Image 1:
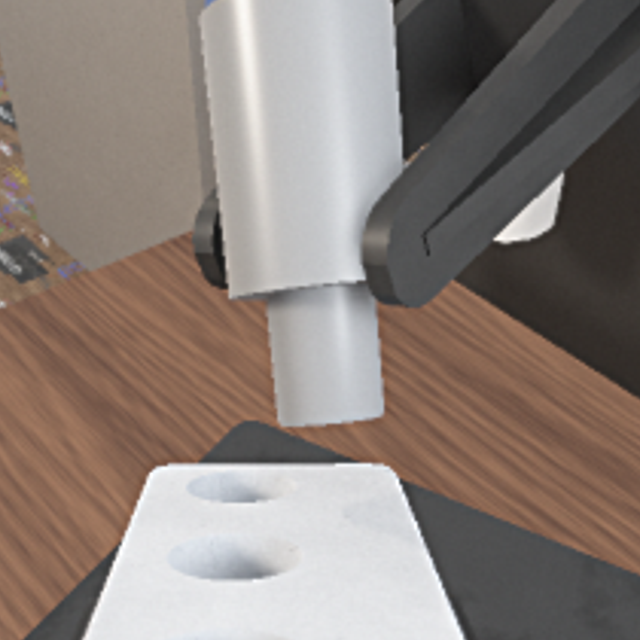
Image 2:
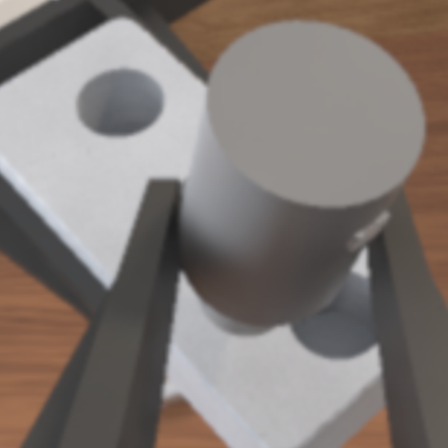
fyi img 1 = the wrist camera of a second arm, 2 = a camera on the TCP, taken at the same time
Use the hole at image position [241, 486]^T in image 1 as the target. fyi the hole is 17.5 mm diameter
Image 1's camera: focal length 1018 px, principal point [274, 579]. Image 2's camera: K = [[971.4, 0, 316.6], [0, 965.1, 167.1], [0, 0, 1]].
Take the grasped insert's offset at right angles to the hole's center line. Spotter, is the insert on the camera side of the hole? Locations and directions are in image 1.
Yes

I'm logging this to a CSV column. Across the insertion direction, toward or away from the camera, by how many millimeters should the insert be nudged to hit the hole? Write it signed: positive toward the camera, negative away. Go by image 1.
-8.5

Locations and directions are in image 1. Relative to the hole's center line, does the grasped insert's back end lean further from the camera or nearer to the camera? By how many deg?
further, 9 deg

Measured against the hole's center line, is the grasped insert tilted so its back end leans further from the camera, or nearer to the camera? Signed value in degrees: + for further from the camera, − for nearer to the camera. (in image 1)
9

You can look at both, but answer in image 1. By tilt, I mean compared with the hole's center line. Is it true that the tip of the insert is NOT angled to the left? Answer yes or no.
yes

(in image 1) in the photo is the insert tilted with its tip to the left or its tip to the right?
right
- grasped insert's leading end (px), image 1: [331, 420]
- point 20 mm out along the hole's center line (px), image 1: [239, 356]
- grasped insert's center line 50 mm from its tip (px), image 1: [298, 43]
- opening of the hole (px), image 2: [337, 312]
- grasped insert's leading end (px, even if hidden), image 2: [244, 293]
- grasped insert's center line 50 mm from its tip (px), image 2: [310, 127]
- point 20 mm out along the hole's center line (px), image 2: [344, 257]
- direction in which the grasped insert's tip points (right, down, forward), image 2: [-0.22, 0.50, 0.84]
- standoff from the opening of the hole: 12.4 mm
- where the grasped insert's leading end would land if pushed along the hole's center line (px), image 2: [246, 326]
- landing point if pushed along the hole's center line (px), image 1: [329, 502]
